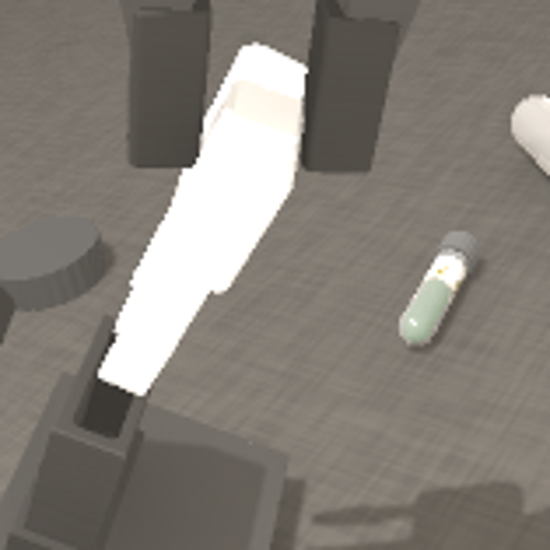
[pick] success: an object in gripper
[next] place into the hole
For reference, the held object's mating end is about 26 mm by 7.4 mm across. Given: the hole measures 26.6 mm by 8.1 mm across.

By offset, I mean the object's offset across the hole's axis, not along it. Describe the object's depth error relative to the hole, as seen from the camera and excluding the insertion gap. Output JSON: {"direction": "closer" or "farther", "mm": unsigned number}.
{"direction": "closer", "mm": 5.6}
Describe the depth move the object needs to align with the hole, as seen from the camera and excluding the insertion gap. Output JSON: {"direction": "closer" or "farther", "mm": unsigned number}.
{"direction": "farther", "mm": 5.6}
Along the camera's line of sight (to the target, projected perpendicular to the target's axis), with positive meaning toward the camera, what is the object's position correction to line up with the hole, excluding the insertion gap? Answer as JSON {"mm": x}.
{"mm": -5.6}
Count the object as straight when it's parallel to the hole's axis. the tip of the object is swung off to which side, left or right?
left
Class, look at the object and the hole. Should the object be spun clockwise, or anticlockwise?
clockwise
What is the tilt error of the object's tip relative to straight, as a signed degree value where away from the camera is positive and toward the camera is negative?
+5.6°
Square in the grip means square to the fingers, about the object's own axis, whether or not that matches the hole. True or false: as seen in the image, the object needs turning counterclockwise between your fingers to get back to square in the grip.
True
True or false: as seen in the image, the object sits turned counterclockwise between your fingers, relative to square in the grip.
False
